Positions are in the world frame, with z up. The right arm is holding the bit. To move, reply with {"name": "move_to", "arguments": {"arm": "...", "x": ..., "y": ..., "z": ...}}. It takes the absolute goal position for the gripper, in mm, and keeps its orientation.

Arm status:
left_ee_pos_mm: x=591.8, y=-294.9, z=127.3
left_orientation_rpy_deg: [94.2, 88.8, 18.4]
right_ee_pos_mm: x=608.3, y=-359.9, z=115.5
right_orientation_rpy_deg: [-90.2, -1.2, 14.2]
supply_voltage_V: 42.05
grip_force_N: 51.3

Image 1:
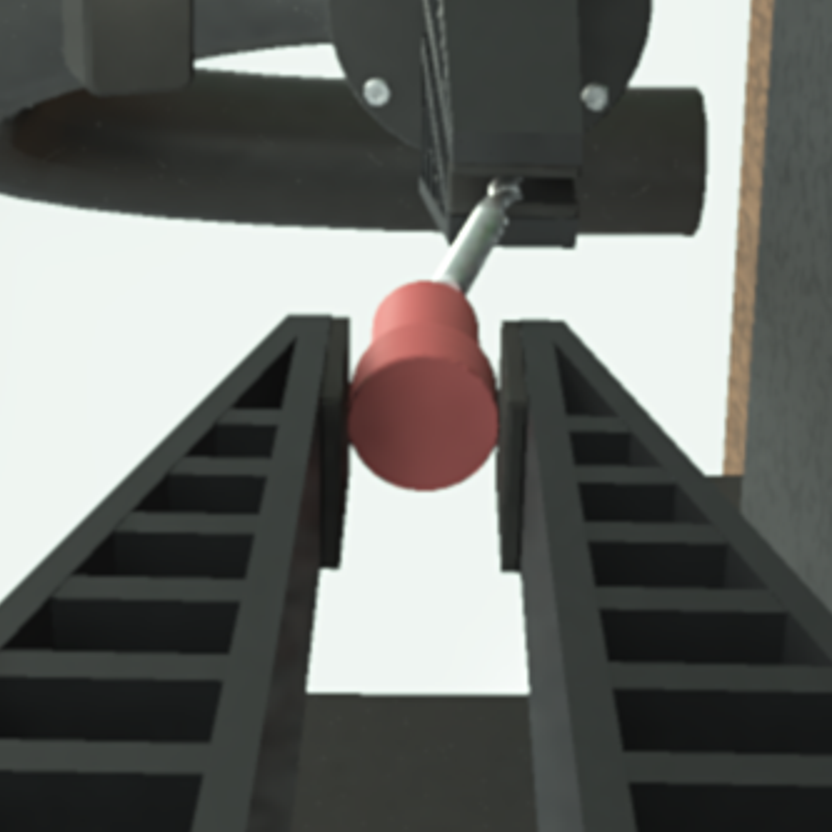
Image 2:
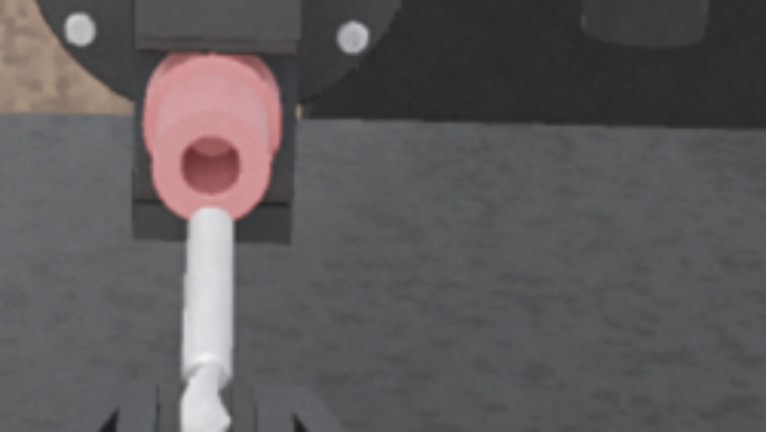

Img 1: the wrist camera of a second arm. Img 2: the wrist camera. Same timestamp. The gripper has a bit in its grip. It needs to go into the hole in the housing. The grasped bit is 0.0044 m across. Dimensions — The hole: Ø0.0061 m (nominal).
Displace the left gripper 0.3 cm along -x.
{"name": "move_to", "arguments": {"arm": "left", "x": 588.8, "y": -294.9, "z": 127.3}}
